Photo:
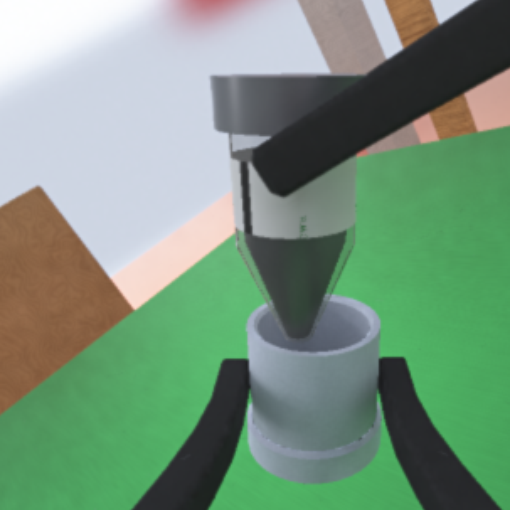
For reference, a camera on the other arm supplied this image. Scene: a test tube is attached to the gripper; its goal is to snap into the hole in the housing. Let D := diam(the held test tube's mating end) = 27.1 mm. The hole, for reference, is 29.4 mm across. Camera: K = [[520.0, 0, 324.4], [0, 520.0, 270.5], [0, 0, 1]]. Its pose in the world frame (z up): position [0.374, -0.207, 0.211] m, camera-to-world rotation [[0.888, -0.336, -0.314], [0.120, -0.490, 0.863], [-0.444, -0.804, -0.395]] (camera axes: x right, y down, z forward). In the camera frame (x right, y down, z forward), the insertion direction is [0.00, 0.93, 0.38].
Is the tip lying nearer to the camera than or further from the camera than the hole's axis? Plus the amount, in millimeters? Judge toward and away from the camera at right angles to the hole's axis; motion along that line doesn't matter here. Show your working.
Tip at (298, 335), hole at (313, 321)
Gap along the axis ≈ 0.4 mm
Pushed straight in, it lands at (298, 337)
Its miss has a component of 16.1 px nearer to the camera
Scale that way ≈ 1.9 px/mm
Offset = 16.1 / 1.9 = 8.5 mm
Answer: 8.5 mm nearer

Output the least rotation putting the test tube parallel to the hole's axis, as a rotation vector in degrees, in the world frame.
[0, 0, 0]

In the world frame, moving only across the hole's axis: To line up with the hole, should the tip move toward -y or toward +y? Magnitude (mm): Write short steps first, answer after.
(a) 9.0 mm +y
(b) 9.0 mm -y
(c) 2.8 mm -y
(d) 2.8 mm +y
Move to the right ≈ 3.9 mm, along [0.88, 0.16, -0.45]
Move further from the camera ≈ 8.5 mm, along [-0.20, 0.98, -0.04]
y: 3.9 × 0.16 + 8.5 × 0.98 = 9.0 mm
Answer: a

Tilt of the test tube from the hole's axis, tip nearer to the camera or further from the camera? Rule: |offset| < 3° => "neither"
neither

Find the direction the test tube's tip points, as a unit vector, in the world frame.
[-0.42, -0.14, -0.90]
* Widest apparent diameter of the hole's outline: 113 px
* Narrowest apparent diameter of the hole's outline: 53 px
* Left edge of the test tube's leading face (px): (284, 336)
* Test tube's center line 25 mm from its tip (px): (295, 238)
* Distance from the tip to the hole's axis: 9.3 mm
